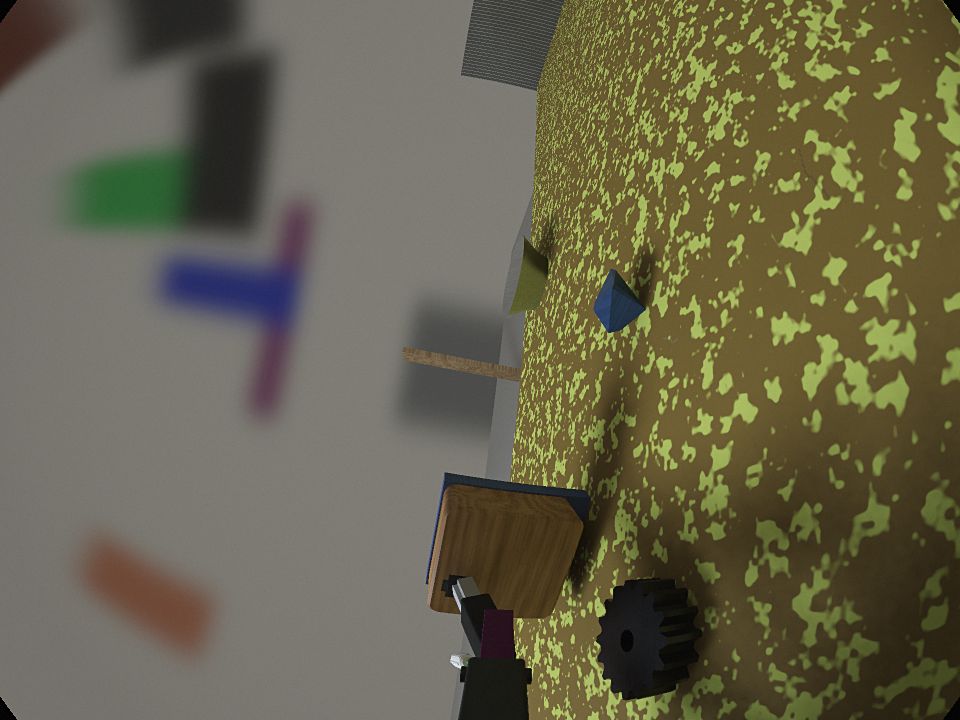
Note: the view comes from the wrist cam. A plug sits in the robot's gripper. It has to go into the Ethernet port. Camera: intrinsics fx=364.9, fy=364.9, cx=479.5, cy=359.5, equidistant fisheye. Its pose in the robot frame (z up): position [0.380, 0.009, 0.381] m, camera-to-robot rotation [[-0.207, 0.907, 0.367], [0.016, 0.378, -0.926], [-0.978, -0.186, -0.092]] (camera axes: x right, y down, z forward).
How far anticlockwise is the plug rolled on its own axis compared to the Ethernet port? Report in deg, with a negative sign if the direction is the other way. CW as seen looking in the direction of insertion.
11
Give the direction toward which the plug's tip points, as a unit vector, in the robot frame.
[0.31, -0.92, 0.23]
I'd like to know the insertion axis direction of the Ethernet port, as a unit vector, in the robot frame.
[0.32, -0.95, 0.00]
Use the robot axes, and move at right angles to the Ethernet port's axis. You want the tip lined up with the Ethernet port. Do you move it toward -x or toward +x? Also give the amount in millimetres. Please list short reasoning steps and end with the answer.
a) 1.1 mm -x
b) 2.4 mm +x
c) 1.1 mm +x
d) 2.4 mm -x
Move to the right ≈ -3.6 mm, along [-0.20, -0.07, -0.98]
Move away from the viewer ≈ 1.8 mm, along [0.93, 0.31, -0.21]
x: -3.6 × -0.2 + 1.8 × 0.93 = 2.4 mm
Final answer: b
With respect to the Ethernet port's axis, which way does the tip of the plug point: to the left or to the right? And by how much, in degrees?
Left, 13°
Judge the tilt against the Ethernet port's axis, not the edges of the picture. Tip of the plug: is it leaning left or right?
Left.
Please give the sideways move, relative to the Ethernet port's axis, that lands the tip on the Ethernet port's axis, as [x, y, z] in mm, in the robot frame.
[2.4, 0.8, 3.1]
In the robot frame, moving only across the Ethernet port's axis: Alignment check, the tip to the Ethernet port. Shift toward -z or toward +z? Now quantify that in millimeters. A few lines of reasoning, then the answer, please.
Move to the right ≈ -3.6 mm, along [-0.20, -0.07, -0.98]
Move away from the viewer ≈ 1.8 mm, along [0.93, 0.31, -0.21]
z: -3.6 × -0.98 + 1.8 × -0.21 = 3.2 mm
Final answer: +z, 3.2 mm
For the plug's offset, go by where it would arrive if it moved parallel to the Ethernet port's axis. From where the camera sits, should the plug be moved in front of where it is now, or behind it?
behind
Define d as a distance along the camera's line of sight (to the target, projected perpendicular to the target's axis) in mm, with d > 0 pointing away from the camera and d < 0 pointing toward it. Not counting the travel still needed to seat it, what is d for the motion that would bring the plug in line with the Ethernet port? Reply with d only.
1.8
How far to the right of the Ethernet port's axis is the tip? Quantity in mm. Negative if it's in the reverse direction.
3.6
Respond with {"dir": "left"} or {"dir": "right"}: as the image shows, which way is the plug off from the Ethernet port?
{"dir": "right"}
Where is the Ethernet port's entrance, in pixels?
[456, 587]
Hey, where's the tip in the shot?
[464, 586]
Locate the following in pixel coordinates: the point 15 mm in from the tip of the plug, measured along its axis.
[474, 608]
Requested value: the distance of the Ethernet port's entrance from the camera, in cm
17.5 cm
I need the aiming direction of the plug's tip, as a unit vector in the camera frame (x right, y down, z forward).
[-0.31, -0.11, 0.95]
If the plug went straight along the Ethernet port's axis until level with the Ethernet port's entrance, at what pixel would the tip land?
[464, 583]
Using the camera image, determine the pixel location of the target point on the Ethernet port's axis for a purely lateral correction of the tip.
[456, 590]
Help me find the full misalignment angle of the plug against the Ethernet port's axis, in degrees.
14°
